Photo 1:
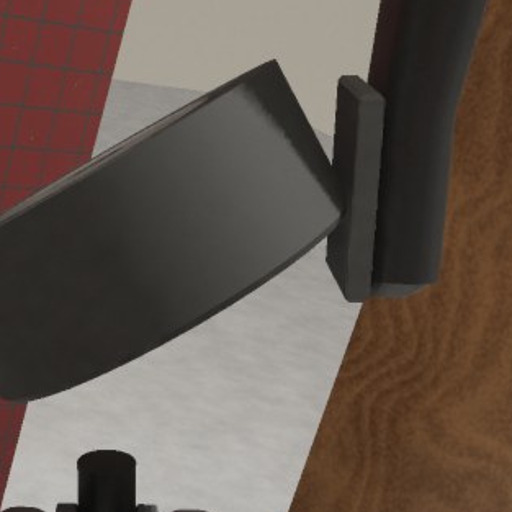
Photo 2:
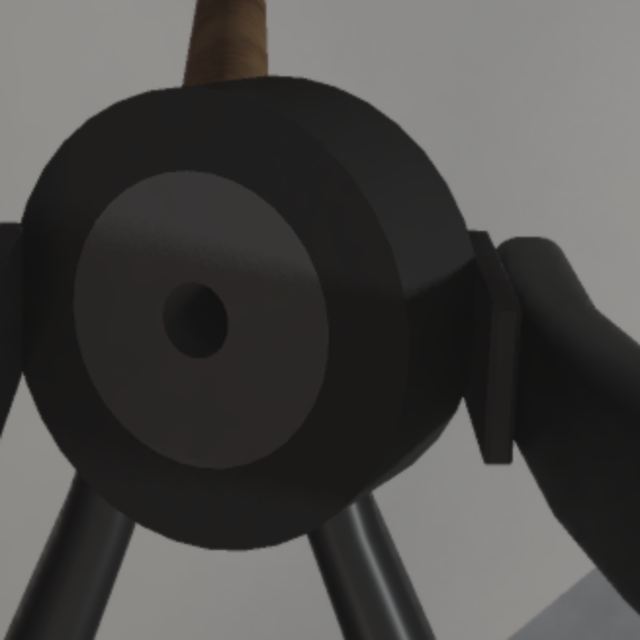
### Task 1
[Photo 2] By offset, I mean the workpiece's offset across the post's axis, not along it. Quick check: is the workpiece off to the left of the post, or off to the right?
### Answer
It's off to the right.
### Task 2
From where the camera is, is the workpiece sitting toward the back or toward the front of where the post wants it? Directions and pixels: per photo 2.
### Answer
back
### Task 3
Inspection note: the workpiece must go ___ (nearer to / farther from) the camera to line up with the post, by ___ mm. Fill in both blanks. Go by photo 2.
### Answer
Nearer to, 1.6 mm
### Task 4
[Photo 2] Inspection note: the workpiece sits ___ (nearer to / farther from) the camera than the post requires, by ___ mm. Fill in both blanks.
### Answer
Farther from, 1.6 mm
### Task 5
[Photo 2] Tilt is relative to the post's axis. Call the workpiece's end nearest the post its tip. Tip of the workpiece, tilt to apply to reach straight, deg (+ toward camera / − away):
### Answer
10°
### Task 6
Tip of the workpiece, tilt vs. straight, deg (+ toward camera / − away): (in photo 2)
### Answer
-10°
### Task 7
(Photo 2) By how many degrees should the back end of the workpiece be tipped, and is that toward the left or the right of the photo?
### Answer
30°, toward the right.
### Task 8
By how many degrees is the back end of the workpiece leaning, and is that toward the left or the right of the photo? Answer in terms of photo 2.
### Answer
30°, toward the left.
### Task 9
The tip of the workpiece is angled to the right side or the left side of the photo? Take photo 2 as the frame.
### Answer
It is angled to the right side.
